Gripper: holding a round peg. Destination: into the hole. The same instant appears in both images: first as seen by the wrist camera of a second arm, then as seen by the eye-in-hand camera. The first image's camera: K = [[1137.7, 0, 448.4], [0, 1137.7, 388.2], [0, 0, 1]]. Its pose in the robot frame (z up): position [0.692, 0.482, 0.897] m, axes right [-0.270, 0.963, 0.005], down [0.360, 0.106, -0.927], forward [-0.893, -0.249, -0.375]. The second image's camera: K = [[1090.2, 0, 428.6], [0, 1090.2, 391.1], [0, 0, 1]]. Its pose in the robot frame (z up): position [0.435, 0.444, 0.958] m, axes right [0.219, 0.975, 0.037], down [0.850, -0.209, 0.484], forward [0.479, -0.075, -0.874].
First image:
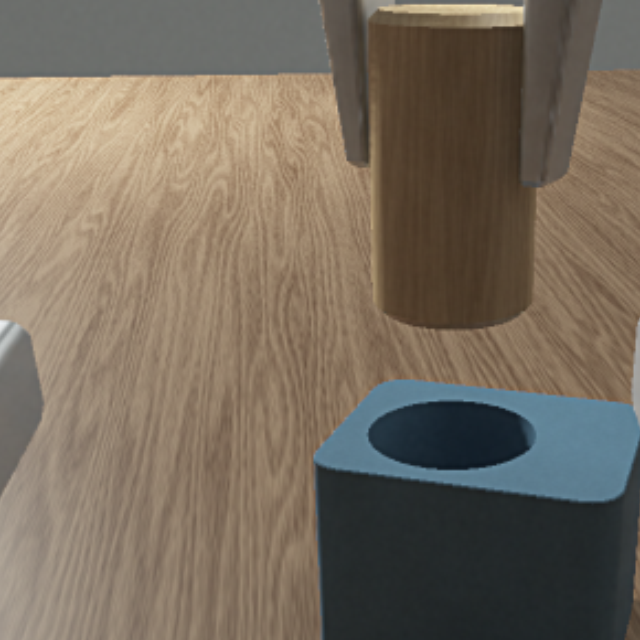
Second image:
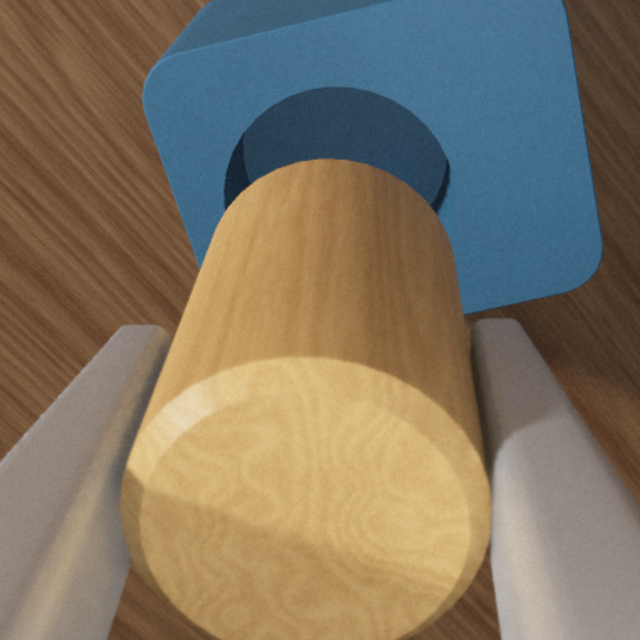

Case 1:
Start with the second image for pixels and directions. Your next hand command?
It's lined up and straight, so guide it straight in.
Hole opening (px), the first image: (452, 433)
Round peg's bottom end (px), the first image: (452, 307)
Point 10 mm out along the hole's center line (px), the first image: (452, 387)
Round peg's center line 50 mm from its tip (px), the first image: (454, 42)
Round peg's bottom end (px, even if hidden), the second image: (333, 273)
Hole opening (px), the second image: (340, 203)
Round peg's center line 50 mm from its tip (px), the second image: (310, 495)
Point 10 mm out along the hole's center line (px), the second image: (338, 227)
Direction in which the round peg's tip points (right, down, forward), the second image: [-0.04, -0.48, 0.87]
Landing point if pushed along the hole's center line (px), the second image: (340, 203)
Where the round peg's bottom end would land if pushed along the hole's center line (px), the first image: (452, 433)
